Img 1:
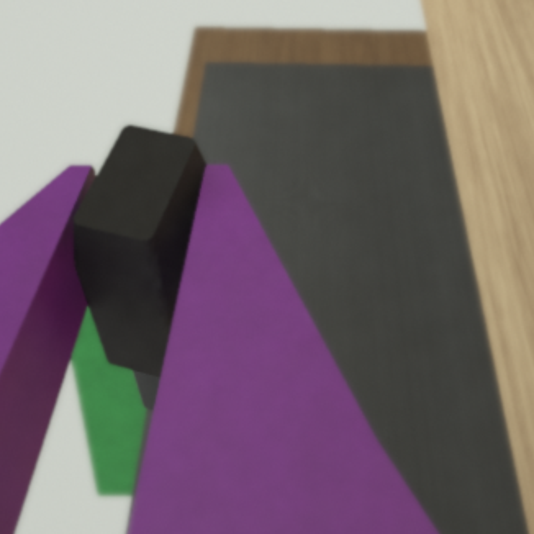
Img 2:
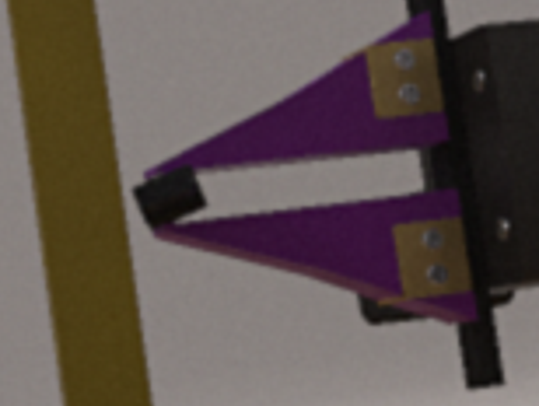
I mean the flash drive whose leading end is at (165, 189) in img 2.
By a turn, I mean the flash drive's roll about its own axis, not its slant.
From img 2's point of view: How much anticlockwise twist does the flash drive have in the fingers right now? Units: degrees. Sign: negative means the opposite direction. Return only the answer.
15
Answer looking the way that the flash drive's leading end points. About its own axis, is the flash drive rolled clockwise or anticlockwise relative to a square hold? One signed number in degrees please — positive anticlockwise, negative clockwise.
-15
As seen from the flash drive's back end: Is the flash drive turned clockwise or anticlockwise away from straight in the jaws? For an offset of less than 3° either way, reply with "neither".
Clockwise
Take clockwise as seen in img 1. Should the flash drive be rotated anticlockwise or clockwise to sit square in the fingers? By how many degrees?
Anticlockwise, 15°
